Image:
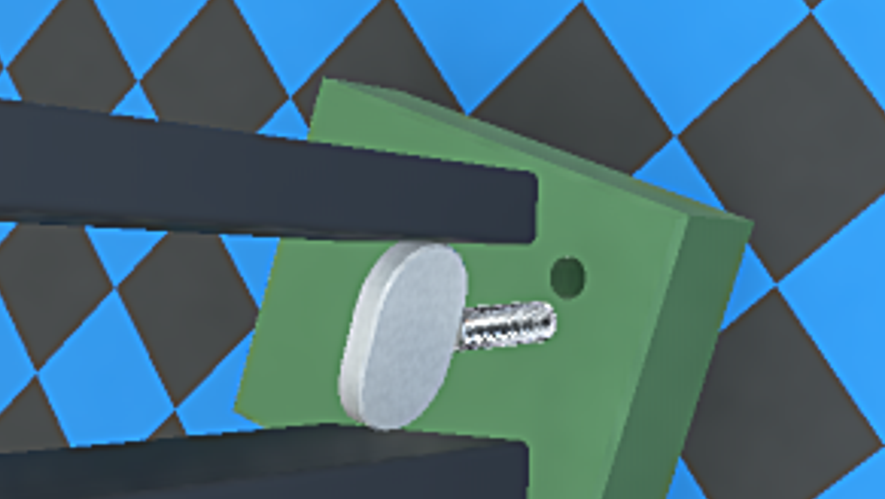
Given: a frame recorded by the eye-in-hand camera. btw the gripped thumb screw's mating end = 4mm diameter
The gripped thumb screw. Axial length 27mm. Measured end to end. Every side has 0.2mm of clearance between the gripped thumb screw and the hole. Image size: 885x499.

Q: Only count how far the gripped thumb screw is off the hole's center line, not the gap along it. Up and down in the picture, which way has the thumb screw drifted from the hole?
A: Down
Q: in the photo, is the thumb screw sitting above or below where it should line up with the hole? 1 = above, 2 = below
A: 2
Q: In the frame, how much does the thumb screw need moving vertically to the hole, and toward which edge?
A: 4.3 mm, toward the top edge
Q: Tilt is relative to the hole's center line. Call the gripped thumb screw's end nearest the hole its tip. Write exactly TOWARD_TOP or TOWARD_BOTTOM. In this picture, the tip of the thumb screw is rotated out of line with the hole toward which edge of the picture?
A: TOWARD_TOP
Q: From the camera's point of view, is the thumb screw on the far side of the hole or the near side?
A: The far side
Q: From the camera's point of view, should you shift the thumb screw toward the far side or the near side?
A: The near side
